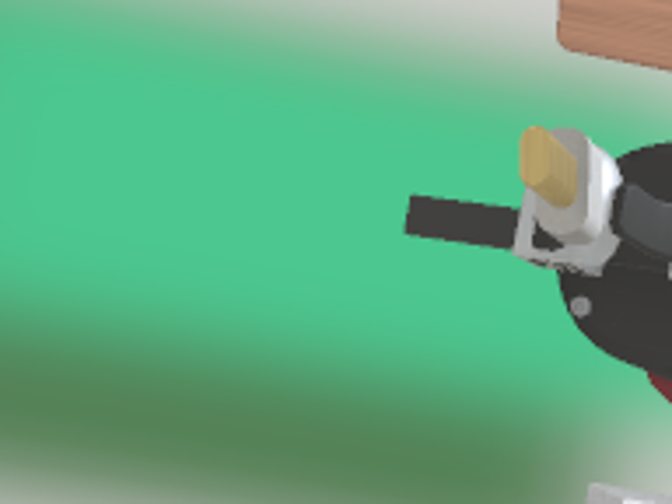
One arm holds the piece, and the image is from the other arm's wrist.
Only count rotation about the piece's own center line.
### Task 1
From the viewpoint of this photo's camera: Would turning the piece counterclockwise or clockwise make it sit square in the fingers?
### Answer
Clockwise
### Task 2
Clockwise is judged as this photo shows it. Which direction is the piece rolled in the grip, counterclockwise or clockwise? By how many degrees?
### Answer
Counterclockwise, 10.1 deg
